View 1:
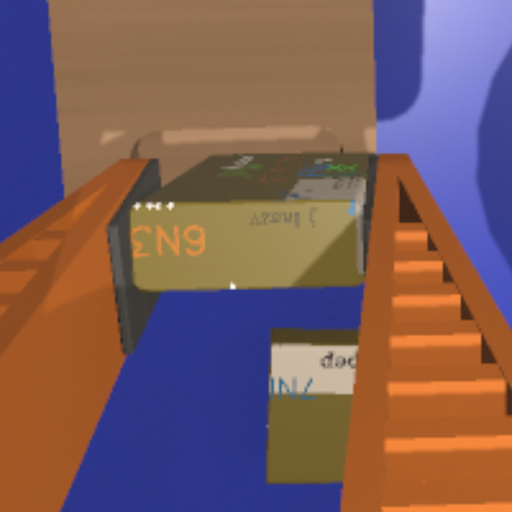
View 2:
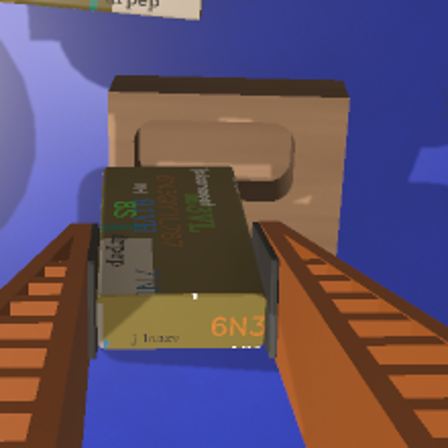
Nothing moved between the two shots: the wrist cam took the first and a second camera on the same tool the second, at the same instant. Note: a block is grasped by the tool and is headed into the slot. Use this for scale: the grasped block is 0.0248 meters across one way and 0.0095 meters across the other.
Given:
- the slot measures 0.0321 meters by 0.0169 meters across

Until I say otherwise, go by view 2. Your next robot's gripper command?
Tilt the block's back end 7° left and 3° toward the camera, pivoting on its tip. Move the block 0.8 cm right. Then slide it straight in.
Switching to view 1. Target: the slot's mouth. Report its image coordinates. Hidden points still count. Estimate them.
(239, 182)
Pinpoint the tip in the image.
(294, 185)
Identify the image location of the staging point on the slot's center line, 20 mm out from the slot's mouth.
(234, 210)
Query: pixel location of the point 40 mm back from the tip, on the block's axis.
(255, 235)
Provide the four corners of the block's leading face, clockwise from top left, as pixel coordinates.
(206, 154), (379, 151), (380, 216), (209, 219)
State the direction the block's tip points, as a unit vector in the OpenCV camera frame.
[-0.05, -0.16, 0.99]
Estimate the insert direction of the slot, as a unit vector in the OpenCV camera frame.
[-0.17, -0.21, 0.96]
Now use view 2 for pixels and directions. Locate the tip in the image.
(167, 188)
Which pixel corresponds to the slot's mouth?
(213, 161)
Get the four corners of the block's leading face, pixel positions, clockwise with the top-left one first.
(102, 166), (233, 165), (231, 210), (103, 211)
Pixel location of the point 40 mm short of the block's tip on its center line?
(179, 300)
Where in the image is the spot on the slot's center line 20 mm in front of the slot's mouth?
(210, 199)
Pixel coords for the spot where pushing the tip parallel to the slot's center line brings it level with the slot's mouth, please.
(171, 166)
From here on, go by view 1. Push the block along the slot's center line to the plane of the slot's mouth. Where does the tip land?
(293, 170)
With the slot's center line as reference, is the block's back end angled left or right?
left
